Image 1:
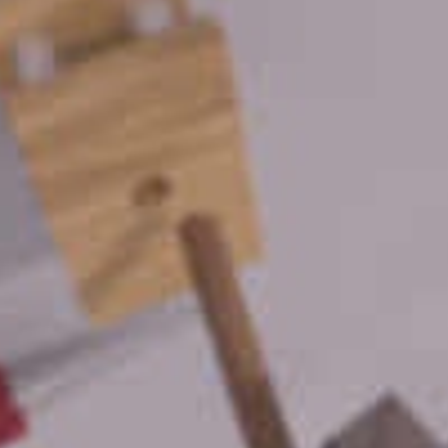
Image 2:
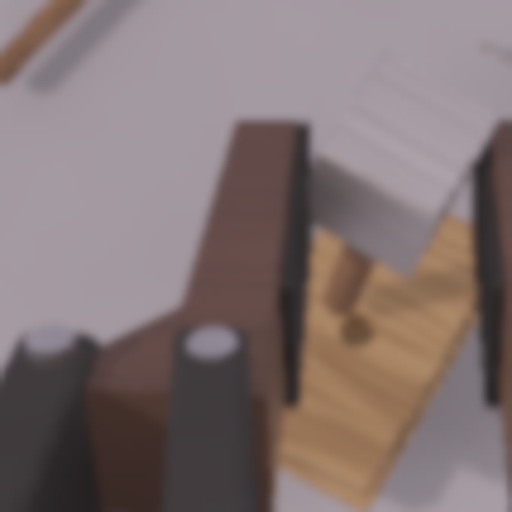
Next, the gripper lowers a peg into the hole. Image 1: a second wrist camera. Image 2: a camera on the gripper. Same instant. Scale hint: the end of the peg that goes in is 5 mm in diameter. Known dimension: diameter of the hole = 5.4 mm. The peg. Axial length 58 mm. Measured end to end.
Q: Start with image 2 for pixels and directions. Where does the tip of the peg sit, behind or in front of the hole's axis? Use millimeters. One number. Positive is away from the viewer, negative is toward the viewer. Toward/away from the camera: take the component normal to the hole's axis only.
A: +3

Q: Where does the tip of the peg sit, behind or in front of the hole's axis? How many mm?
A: 3 mm behind

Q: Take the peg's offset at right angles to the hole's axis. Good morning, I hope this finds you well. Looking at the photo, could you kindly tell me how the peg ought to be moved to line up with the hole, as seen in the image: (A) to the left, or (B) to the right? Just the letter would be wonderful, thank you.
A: B

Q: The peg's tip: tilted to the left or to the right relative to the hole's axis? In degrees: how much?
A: 10 degrees left

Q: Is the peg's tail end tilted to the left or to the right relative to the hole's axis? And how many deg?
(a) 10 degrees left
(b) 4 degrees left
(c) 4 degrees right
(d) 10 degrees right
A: d
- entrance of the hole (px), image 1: (150, 192)
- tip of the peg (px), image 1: (195, 221)
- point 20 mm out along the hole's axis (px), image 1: (217, 324)
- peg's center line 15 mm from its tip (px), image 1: (230, 332)
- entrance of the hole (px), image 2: (357, 330)
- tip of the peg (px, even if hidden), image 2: (339, 301)
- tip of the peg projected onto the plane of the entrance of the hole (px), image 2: (341, 313)
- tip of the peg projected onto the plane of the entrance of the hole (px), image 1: (177, 187)
